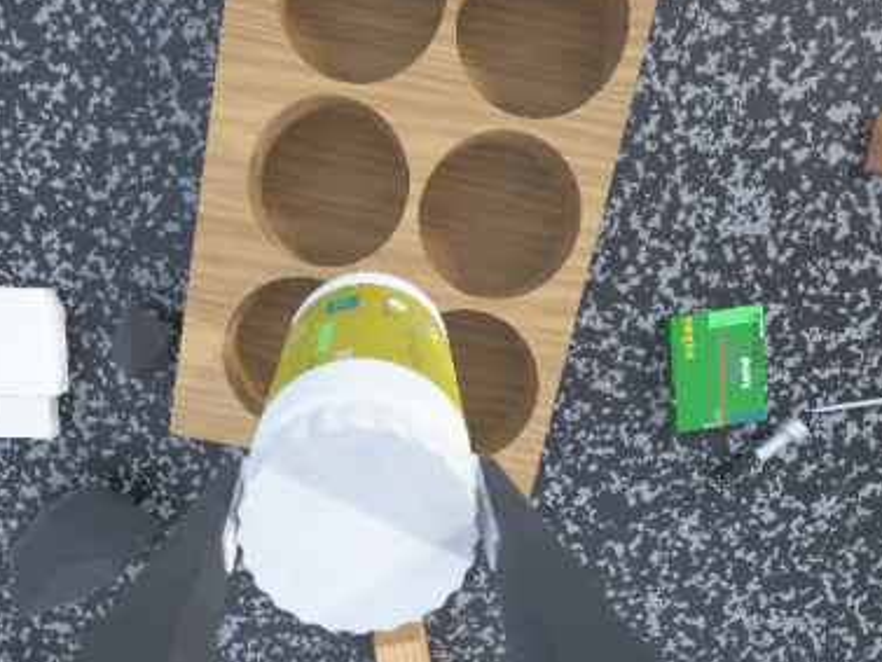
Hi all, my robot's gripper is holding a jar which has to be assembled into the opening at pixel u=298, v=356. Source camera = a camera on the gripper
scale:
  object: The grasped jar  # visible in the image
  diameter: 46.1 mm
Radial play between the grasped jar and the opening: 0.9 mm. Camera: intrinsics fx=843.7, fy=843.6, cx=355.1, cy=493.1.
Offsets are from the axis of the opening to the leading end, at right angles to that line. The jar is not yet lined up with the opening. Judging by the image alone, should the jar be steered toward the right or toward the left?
Toward the left

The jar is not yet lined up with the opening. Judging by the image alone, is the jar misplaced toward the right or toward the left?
Toward the right

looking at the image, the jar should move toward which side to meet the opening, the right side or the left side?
the left side

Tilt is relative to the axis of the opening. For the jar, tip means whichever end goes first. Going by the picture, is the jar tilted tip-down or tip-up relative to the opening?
tip-up

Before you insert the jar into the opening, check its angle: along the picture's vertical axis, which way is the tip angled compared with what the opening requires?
Up

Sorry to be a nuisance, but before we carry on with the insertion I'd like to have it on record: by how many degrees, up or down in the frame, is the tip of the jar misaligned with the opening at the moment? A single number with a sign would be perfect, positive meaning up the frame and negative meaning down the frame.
+12.5°

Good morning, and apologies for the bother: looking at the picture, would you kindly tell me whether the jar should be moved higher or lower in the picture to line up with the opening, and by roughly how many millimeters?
Lower, by 3.5 mm
